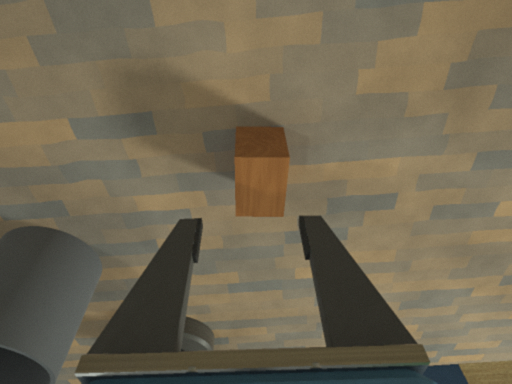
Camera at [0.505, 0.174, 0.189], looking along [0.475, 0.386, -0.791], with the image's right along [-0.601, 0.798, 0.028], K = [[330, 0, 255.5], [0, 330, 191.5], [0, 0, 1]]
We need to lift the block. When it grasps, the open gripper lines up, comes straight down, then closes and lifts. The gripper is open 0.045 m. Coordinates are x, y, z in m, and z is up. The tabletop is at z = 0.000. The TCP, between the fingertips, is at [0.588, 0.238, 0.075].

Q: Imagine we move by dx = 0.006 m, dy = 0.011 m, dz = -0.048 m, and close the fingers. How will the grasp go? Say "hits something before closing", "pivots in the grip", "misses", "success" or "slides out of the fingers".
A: success
